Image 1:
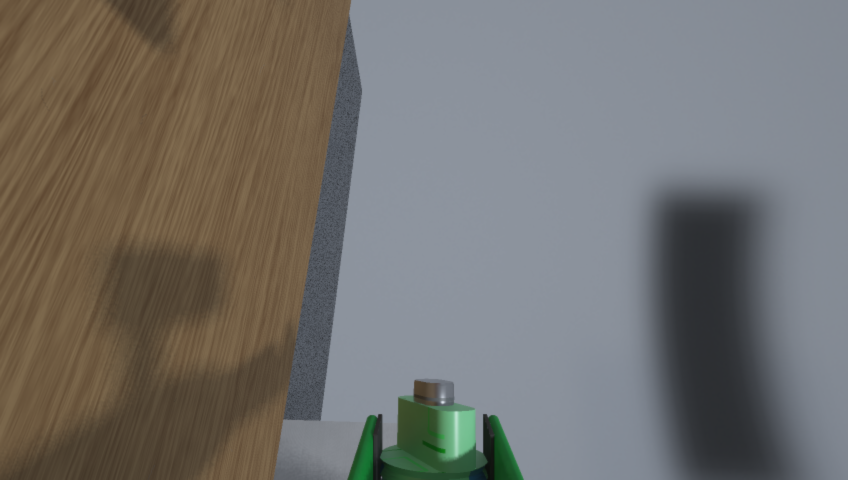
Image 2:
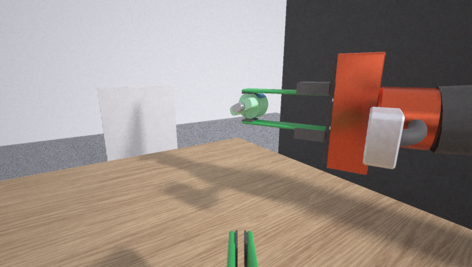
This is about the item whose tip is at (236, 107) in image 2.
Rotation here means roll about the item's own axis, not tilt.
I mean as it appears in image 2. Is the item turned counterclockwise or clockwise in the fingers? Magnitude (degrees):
counterclockwise, 26°
